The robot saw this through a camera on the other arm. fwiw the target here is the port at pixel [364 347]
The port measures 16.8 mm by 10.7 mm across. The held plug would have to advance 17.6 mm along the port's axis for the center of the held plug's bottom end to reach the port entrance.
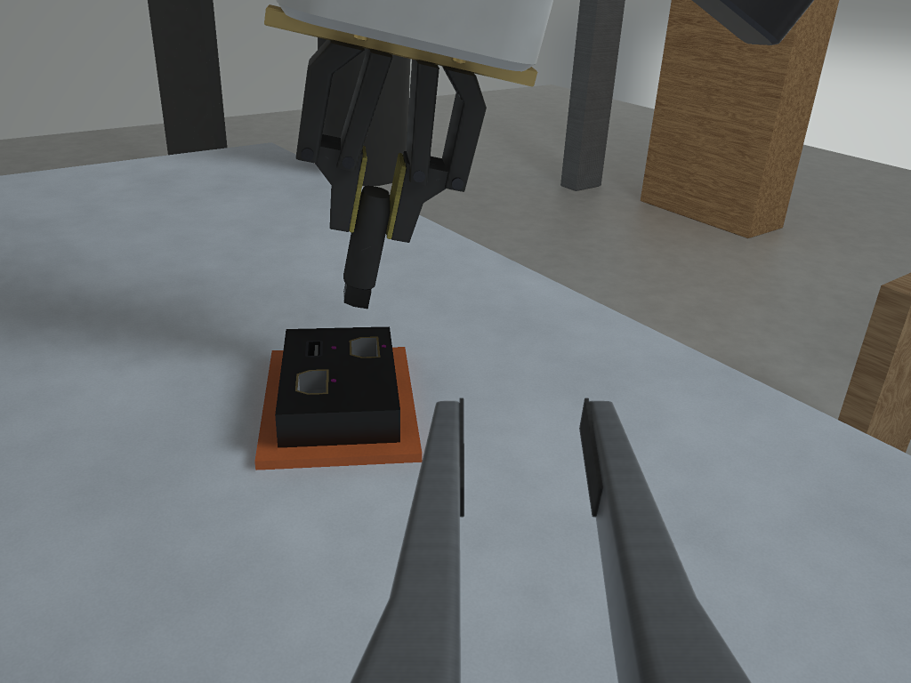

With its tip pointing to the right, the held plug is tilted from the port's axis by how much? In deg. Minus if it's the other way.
-11
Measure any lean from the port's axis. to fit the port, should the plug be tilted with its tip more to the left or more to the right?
right
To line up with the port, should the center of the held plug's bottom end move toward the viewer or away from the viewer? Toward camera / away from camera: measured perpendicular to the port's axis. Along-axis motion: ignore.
Toward
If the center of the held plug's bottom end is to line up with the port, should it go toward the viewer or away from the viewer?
Toward
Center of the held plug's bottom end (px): (355, 299)
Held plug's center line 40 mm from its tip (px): (373, 209)
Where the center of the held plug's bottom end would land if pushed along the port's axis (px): (356, 336)
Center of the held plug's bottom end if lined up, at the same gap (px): (363, 309)
